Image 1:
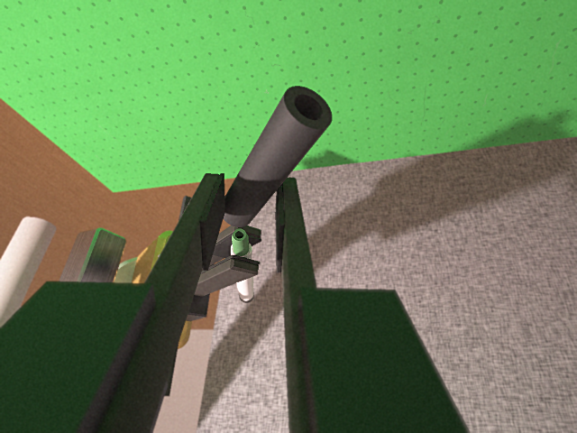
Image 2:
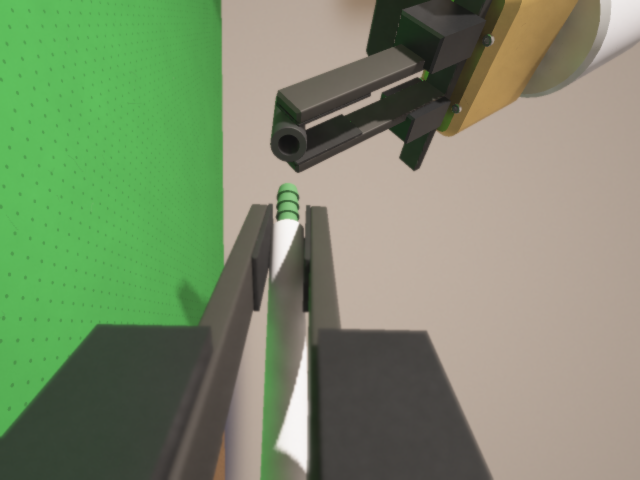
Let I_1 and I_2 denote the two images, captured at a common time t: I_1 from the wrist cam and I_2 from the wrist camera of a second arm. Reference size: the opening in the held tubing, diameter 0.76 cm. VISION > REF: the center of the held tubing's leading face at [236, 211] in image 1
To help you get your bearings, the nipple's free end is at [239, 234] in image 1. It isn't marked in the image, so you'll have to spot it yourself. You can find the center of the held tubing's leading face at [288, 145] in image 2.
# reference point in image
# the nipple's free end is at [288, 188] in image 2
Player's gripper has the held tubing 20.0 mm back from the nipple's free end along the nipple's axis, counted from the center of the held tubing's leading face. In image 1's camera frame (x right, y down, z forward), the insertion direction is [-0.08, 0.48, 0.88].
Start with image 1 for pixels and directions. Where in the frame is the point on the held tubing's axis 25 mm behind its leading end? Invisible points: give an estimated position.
[261, 175]

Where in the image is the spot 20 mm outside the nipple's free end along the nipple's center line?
[236, 211]

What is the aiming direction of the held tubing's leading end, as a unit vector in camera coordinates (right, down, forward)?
[-0.43, 0.43, 0.79]

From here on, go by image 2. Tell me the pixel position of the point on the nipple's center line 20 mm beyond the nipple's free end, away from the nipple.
[288, 145]

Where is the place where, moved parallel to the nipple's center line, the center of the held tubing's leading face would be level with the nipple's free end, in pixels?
[288, 188]

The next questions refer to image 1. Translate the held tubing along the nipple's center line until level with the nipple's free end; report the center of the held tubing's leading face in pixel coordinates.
[239, 234]

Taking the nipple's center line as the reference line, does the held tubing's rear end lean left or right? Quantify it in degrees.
right, 21°

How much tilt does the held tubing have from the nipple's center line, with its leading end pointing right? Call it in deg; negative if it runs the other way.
-21
